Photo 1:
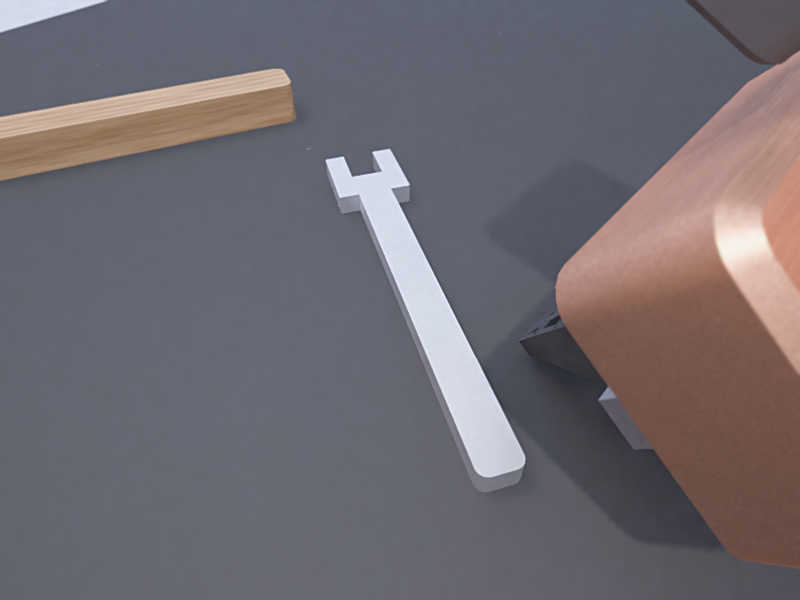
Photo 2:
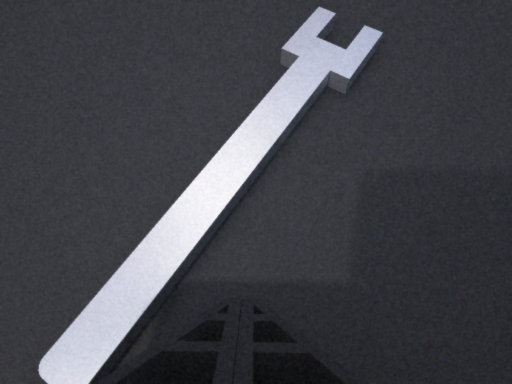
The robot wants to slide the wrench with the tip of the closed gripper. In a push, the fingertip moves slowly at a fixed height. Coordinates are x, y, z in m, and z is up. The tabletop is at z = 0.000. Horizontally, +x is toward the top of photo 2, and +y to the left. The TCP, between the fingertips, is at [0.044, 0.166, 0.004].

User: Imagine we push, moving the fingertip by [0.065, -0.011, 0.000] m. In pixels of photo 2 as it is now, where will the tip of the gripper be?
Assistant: [275, 122]

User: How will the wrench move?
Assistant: It slides along with almost no turn.
